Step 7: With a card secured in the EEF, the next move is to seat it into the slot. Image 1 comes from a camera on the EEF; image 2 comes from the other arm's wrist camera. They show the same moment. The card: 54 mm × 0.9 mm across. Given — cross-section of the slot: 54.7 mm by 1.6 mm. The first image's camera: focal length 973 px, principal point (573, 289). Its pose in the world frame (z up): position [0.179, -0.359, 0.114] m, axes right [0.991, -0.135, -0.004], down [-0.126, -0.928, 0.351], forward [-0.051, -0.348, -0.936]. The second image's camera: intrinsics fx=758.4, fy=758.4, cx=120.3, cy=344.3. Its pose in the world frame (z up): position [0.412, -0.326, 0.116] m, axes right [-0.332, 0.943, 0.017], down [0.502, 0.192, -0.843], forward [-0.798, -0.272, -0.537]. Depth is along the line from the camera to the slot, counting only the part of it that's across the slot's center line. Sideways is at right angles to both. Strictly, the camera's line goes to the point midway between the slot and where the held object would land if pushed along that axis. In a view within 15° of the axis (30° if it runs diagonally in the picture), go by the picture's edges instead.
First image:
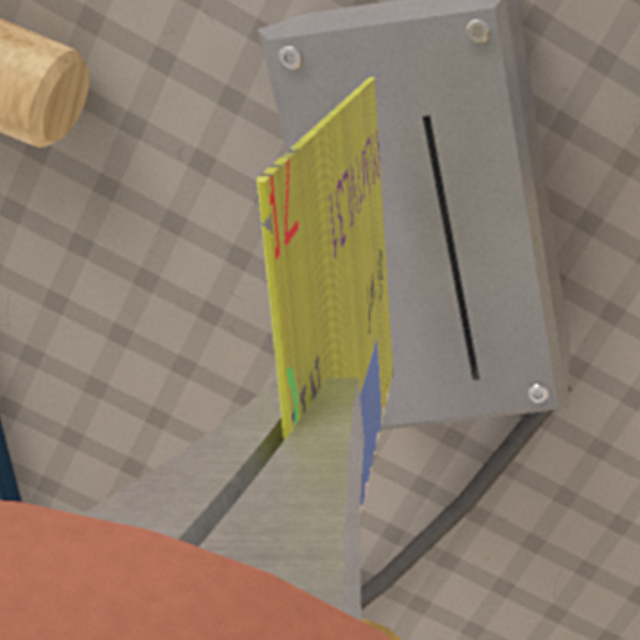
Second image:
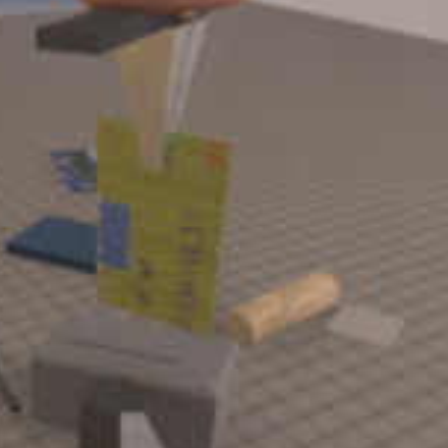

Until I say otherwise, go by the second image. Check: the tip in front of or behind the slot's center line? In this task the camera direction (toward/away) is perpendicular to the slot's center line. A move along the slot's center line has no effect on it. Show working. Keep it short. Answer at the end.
The second image: tip at (152, 318), slot at (123, 351)
The first image: tip at (382, 231), slot at (452, 254)
Let g be the gap along the axis, d the offset away from the second image's camera, and s the offset to the right in the second image
s ≈ 12.5 mm
In the second image it looks 14.5 mm out along the axis: 0.84 g + 0.54 d - 0.01 s = 14.5
In the first image it looks -13.1 mm across the axis (right is positive): -0.68 d - 0.73 s = -13.1
Solving: g = 13.7 mm, d = 5.8 mm
So: behind

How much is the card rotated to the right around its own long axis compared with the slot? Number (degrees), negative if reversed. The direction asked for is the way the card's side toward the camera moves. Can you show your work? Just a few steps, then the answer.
Across its tip, its midline runs from (101, 302) to (207, 335)
Matched to the slot, that would run from (98, 306) to (210, 331)
So it's rolled about 8° to the left
So: -8

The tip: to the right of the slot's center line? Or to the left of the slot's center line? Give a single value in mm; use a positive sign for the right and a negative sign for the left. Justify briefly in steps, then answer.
Tip at (152, 318), slot at (123, 351)
Gap along the axis ≈ 13.7 mm
Pushed straight in, it lands at (151, 345)
Its miss has a component of 28.2 px to the right
Scale that way ≈ 2.26 px/mm
Offset = 28.2 / 2.26 = 12.5 mm
So: +12.5

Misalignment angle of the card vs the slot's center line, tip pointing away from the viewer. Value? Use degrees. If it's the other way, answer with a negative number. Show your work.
If it were straight, the card would be seen about 60° from end-on
It's seen about 54° from end-on
Its back end leans 60 - 54 = 6° toward the viewer, so its tip points away from the viewer
So: +6
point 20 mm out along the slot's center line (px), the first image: (438, 290)
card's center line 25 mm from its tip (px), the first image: (365, 272)
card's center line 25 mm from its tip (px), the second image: (155, 270)
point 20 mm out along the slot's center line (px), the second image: (124, 311)
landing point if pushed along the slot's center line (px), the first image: (395, 210)

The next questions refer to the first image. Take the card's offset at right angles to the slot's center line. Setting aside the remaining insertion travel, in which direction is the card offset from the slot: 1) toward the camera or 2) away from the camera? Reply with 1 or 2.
1

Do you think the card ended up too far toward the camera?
Yes
